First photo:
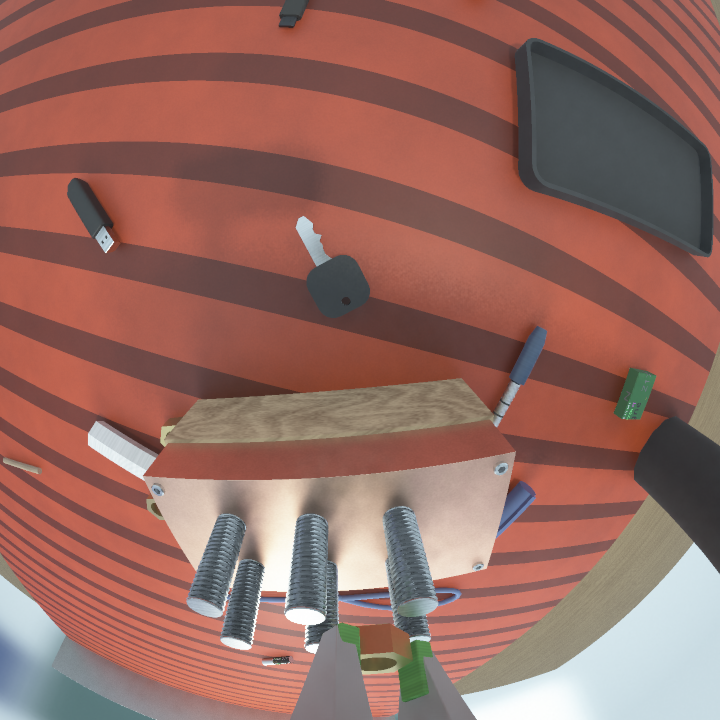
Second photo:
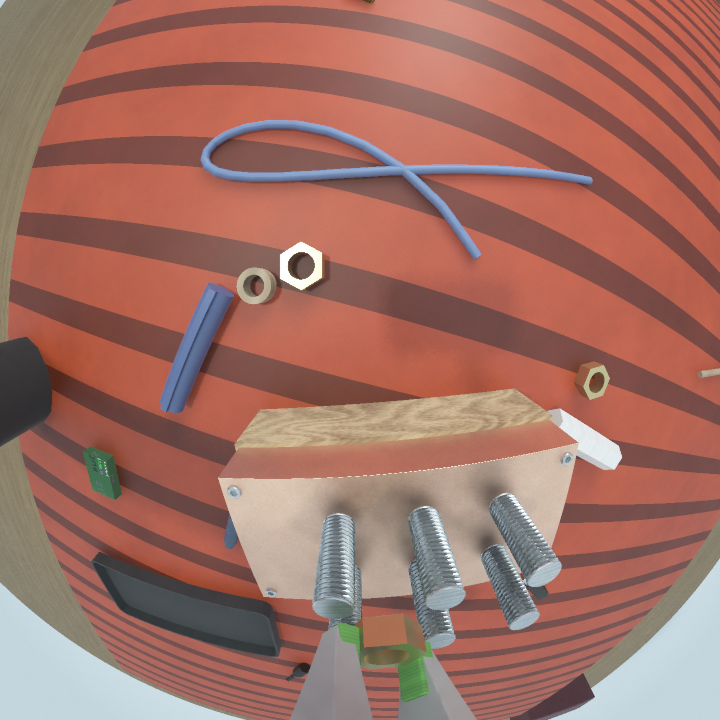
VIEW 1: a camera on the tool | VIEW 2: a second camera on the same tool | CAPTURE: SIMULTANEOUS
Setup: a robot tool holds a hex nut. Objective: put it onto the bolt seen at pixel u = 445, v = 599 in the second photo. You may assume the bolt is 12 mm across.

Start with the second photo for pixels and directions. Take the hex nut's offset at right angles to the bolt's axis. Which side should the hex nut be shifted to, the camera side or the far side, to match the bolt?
The camera side, 10.2 mm.
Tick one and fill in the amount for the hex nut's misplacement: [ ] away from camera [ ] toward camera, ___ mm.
Away from camera, 10.2 mm
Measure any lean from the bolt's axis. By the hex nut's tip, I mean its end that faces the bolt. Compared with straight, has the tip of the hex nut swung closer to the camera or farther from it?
closer
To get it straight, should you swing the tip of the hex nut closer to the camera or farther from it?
farther
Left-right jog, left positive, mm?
-18.6 mm
